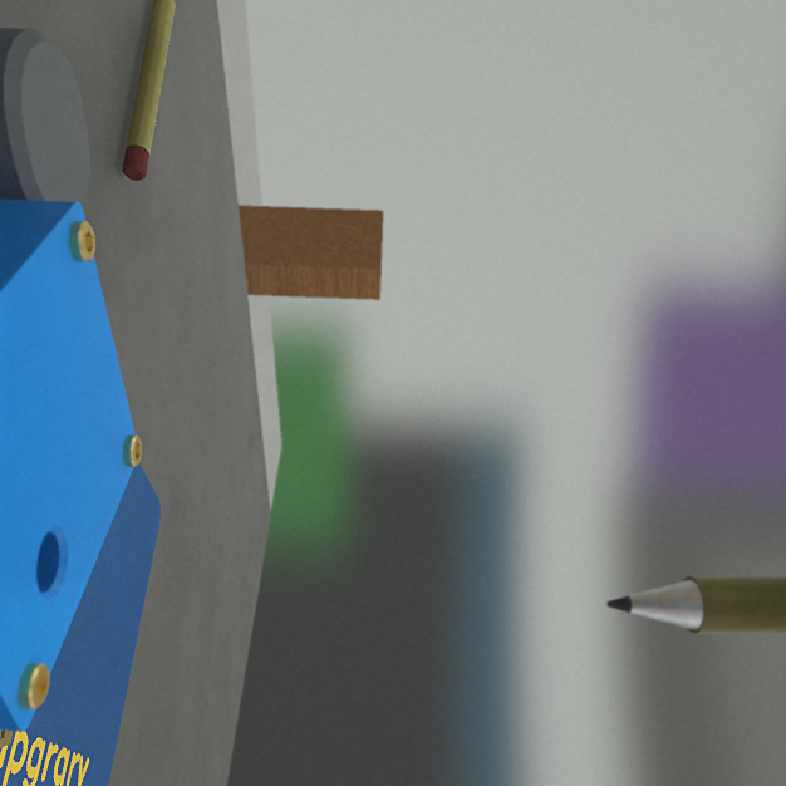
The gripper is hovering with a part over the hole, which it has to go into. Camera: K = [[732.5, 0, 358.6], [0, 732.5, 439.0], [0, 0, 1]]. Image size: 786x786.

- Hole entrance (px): [53, 562]
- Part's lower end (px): [607, 604]
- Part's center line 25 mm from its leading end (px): [767, 605]
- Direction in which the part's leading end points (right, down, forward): [-1.00, -0.01, 0.00]
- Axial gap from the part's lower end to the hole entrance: 89 mm
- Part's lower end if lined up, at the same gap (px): [602, 586]
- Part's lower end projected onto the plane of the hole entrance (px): [44, 579]

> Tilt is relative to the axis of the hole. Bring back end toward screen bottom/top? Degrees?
Toward screen bottom, 2.1°

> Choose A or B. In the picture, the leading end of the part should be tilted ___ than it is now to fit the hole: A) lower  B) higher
B

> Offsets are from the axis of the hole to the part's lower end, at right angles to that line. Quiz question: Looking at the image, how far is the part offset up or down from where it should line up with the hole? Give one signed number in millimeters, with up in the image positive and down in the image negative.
-3 mm

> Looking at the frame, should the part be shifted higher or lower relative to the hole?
Higher

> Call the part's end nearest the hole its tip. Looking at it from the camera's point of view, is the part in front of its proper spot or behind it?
front

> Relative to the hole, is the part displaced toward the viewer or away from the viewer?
Toward the viewer
